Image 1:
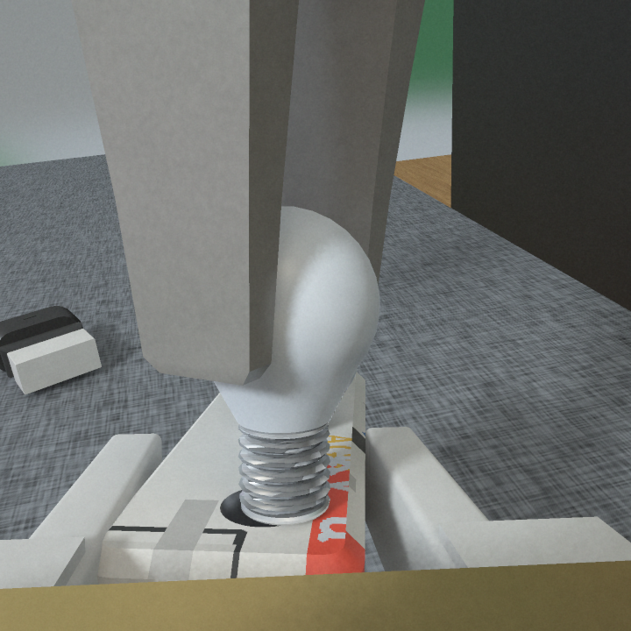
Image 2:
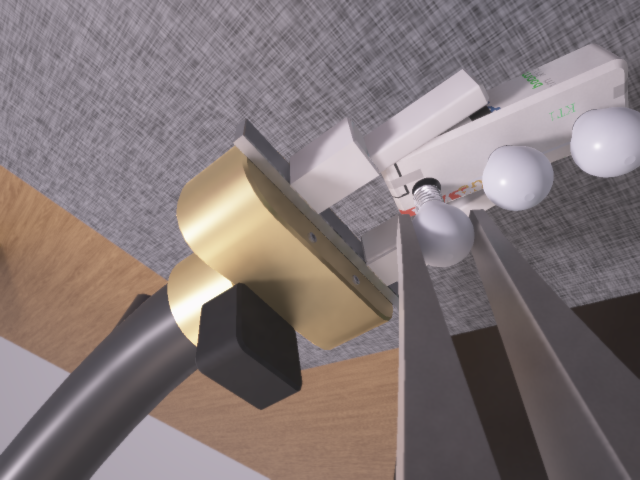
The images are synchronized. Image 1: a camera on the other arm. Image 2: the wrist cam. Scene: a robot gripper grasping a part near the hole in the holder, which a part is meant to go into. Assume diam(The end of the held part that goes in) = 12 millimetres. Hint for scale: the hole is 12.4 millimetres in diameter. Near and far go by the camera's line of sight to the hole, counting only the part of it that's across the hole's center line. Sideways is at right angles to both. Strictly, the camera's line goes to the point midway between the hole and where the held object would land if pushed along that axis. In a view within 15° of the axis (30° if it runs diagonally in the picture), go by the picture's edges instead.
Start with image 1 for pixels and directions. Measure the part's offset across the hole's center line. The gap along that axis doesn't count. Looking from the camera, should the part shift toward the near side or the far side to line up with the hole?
Far side
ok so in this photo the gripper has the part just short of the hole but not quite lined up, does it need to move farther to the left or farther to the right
farther to the left
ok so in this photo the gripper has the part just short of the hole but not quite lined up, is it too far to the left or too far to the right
too far to the right
